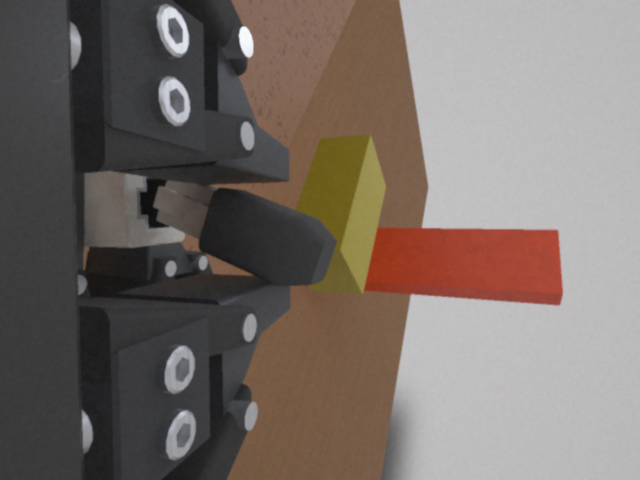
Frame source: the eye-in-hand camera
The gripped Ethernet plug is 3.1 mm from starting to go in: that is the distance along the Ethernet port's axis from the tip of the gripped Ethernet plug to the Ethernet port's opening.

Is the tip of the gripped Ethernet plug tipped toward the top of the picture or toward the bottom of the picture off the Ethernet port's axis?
up
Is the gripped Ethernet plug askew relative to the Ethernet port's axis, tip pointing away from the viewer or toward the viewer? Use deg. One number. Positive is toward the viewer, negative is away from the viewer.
+0.4
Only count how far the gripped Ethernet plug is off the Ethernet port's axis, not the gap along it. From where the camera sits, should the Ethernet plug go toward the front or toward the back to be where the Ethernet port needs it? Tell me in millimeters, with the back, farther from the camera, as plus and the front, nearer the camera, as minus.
-1.2 mm
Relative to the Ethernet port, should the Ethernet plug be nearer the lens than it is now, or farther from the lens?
Nearer
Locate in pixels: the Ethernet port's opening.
[157, 203]
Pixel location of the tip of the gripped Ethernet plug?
[171, 197]
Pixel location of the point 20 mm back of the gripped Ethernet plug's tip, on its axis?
[239, 226]
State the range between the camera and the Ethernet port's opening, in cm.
10.9 cm
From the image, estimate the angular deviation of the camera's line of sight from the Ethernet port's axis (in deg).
47.7
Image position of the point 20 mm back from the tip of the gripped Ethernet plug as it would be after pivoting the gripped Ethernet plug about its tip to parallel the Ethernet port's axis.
[242, 195]
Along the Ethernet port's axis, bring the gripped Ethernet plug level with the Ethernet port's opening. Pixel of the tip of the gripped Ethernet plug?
[161, 197]
